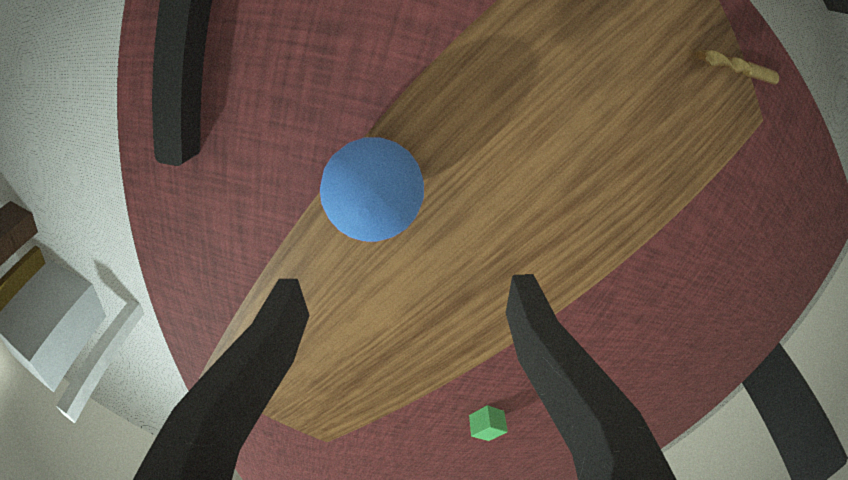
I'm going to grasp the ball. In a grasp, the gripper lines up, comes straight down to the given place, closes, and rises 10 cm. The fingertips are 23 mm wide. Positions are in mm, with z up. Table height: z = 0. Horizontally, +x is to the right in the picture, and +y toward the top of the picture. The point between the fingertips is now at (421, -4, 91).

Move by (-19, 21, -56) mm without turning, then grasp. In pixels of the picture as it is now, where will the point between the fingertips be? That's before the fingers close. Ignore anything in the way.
(372, 197)

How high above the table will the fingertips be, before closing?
35 mm

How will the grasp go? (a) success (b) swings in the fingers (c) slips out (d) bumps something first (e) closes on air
a
